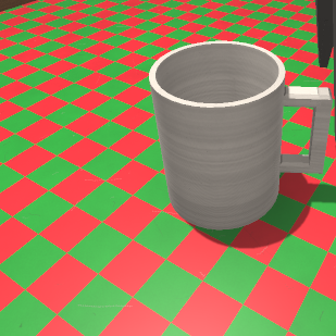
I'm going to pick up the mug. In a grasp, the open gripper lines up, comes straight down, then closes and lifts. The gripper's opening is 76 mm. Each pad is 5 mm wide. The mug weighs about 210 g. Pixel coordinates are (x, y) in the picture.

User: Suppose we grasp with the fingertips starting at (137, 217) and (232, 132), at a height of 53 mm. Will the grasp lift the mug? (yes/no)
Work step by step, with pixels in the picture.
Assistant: Way in: clear.
The fingers overlap it by 38 mm from their tips.
Width at the pads: 6 mm
Once gripped, the pads press on it about 5° from head-on.
Weight: about 210 g
Center of mass: (231, 141), 38 mm horizontally from the middle of where it's gripped
The pads can hold that.
Answer: yes
